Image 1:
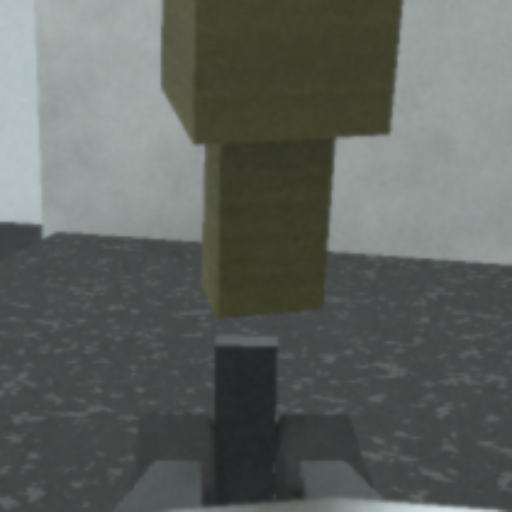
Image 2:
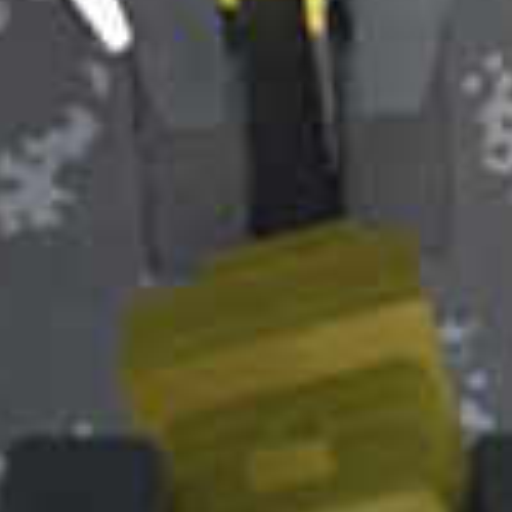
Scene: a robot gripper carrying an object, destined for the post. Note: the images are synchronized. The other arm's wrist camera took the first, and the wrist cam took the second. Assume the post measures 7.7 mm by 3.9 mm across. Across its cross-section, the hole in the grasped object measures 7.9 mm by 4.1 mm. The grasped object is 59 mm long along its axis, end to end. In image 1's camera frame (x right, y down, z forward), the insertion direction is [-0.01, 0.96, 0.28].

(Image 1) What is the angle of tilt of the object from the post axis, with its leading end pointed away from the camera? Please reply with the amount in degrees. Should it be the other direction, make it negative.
+11
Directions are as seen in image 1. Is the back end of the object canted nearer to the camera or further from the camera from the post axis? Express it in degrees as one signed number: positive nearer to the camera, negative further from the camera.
+11
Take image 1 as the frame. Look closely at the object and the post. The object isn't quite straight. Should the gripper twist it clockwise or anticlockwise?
clockwise
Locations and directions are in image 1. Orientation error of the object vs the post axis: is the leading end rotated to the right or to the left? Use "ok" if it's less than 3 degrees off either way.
ok
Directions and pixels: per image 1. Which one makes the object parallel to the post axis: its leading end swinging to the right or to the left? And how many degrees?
right, 1 degree
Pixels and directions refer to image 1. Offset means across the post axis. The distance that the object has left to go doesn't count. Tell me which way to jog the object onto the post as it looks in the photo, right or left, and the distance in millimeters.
Left, 2 millimeters
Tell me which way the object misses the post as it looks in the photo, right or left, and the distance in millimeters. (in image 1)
Right, 2 millimeters
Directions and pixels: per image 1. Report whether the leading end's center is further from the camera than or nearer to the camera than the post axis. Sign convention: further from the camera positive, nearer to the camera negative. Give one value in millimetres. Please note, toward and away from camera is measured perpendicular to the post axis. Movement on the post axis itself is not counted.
-7
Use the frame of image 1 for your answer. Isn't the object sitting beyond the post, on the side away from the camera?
No
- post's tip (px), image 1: (246, 340)
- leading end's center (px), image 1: (261, 297)
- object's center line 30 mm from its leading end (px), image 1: (273, 42)
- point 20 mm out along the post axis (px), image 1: (248, 181)
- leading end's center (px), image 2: (293, 287)
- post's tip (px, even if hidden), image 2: (308, 316)
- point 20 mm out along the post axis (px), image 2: (324, 444)
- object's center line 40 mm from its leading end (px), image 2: (310, 475)
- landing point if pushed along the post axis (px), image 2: (287, 242)
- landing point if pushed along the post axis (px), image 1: (260, 359)
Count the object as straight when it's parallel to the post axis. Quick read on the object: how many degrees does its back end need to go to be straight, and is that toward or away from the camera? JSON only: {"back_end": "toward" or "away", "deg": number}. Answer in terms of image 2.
{"back_end": "away", "deg": 11}
